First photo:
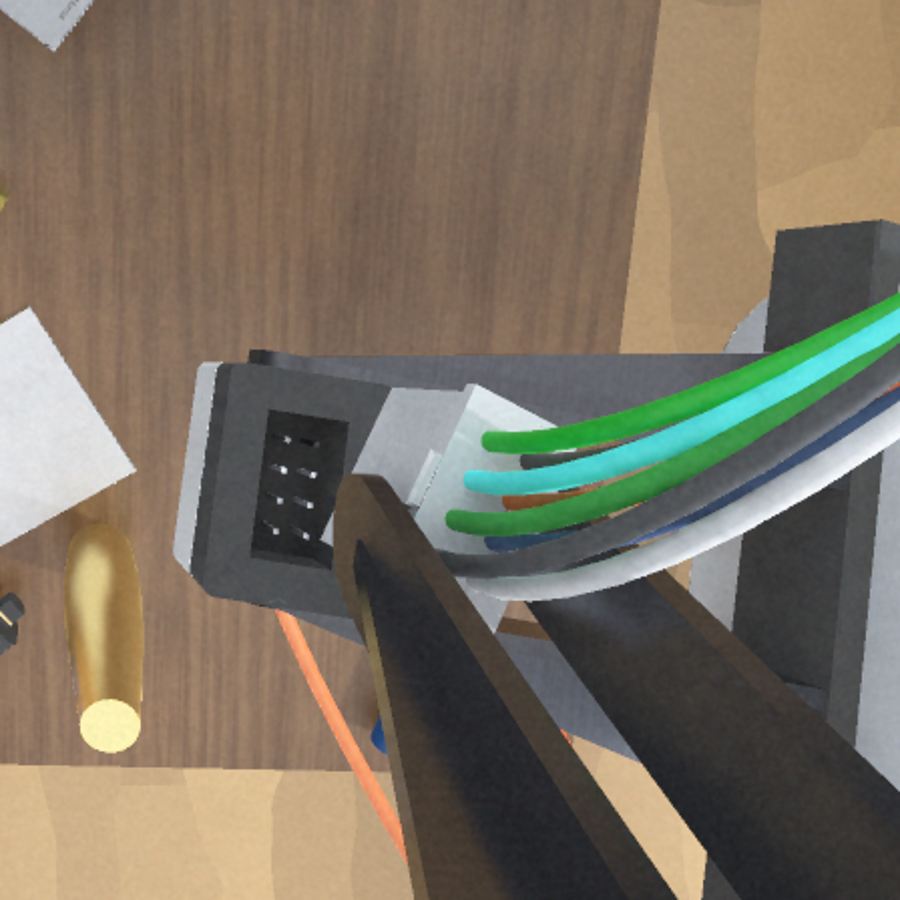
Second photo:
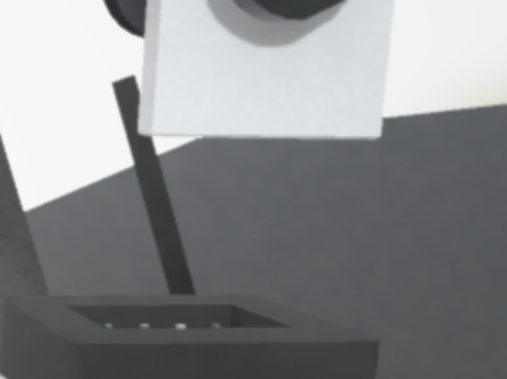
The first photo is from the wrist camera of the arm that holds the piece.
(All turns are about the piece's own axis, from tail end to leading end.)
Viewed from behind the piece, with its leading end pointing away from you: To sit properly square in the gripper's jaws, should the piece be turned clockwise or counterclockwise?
Counterclockwise
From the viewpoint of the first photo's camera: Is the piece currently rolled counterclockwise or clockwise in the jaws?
Clockwise
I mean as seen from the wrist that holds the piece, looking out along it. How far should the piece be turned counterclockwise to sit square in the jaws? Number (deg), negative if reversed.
26
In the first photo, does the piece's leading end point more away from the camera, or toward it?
Away
